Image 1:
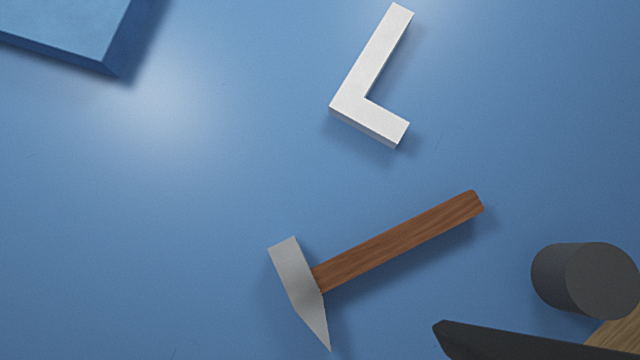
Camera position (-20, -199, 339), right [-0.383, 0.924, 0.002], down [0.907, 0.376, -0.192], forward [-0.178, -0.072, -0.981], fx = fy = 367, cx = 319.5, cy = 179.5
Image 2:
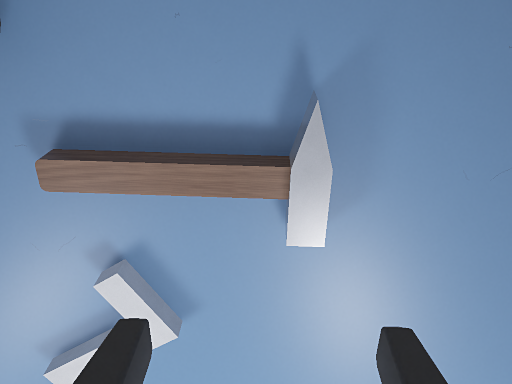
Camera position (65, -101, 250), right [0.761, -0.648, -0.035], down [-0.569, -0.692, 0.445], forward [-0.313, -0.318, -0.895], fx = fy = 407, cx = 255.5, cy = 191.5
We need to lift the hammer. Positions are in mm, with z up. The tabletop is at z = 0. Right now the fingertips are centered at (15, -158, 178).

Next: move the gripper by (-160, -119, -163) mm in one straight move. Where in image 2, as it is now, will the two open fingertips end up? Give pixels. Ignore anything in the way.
(177, 358) and (244, 360)

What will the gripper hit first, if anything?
Nothing

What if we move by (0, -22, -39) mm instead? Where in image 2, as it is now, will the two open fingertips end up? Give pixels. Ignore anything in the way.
(226, 286) and (386, 291)

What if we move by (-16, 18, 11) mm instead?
(27, 360) and (280, 369)

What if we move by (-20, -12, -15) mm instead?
(148, 352) and (332, 358)

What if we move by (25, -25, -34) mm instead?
(290, 263) and (466, 268)

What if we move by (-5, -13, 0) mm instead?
(173, 374) and (388, 382)

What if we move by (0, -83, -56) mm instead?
(326, 348) and (455, 352)

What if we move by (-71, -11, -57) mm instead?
(91, 325) and (218, 329)
